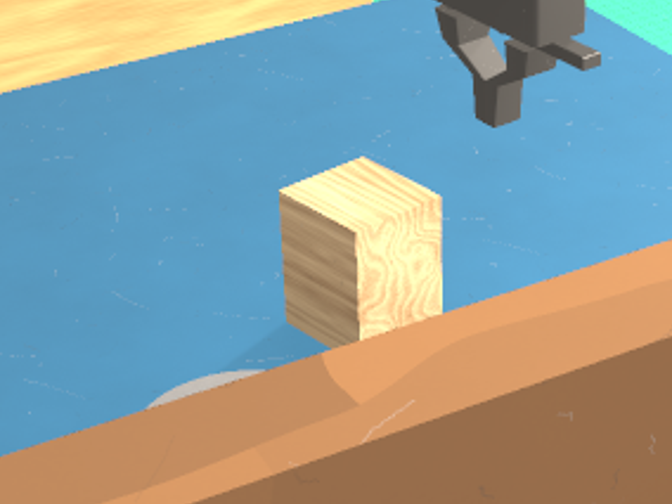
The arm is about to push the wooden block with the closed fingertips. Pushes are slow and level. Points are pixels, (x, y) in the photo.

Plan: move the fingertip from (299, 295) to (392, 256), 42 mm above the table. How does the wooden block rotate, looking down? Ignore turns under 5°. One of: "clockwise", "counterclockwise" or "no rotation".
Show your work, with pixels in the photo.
In the photo, it goes mostly right.
The center of mass is at (361, 260). Projected to the push's height, it's at (361, 240).
The push's line passes below the center of mass.
Pushing right, below the center of mass, turns it counterclockwise.
Answer: counterclockwise
